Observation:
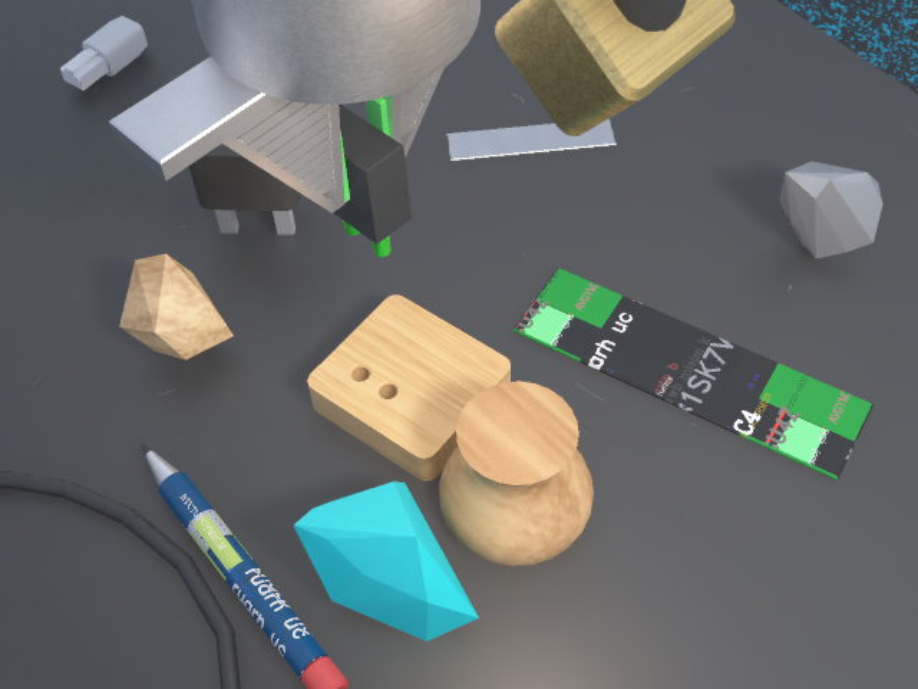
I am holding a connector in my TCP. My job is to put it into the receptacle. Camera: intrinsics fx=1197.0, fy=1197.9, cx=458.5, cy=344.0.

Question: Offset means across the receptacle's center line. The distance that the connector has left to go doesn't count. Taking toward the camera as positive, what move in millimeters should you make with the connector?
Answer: -3.0 mm
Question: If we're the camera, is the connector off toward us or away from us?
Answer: toward us
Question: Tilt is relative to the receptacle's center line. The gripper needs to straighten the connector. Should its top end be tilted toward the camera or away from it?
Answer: toward
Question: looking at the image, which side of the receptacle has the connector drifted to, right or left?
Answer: right
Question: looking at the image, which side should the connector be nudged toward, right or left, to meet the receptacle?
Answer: left
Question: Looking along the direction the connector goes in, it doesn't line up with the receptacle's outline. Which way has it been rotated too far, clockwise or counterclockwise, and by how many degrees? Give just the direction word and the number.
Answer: clockwise 7.1
